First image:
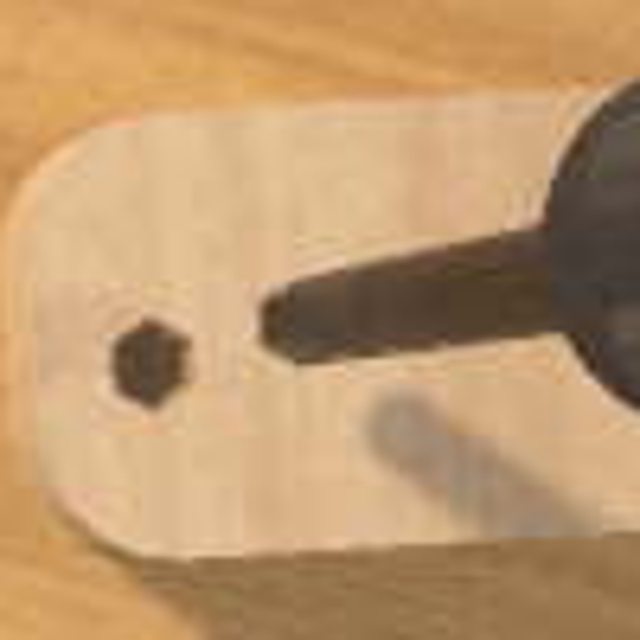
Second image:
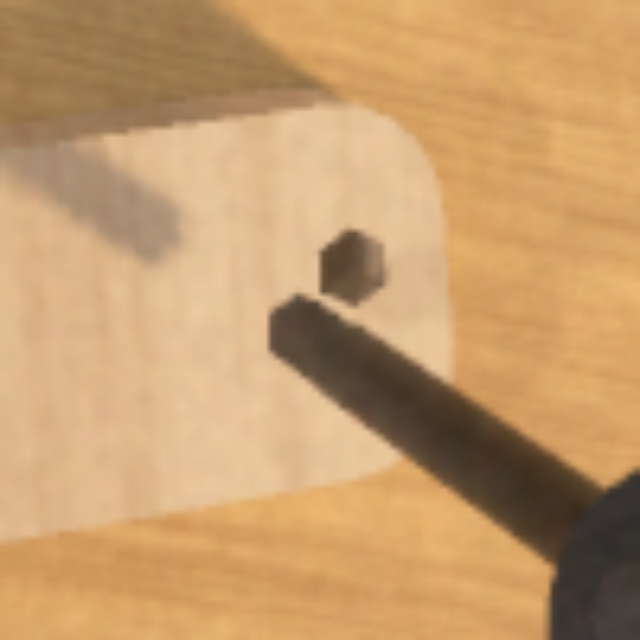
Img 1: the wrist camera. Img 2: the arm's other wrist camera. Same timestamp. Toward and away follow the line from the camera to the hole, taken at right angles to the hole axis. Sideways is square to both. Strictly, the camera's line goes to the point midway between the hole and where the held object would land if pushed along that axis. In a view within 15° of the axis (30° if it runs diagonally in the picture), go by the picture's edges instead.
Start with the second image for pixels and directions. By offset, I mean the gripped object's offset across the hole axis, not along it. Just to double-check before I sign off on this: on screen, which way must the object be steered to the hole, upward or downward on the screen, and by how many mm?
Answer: Upward, 6.1 mm

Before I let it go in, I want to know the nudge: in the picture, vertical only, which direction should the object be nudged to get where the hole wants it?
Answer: Up

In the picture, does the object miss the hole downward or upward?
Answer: It misses downward in the picture.

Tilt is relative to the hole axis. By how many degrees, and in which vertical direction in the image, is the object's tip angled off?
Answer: 2° up

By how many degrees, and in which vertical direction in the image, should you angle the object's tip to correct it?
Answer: 2° down

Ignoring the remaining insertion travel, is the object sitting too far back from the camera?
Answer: No.

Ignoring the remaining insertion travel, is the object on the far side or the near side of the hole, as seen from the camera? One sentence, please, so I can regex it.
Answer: It is on the near side.

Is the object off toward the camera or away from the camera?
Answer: toward the camera
